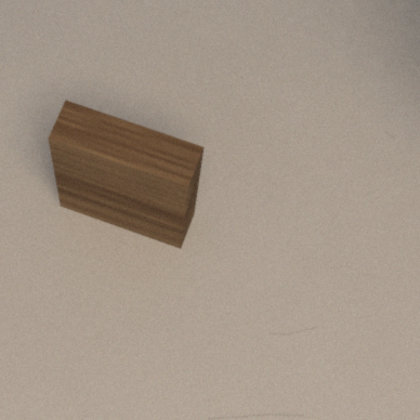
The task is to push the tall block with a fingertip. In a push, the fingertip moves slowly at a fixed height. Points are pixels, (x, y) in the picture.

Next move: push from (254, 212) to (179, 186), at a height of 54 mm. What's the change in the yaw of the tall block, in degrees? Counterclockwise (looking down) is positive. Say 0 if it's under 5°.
0
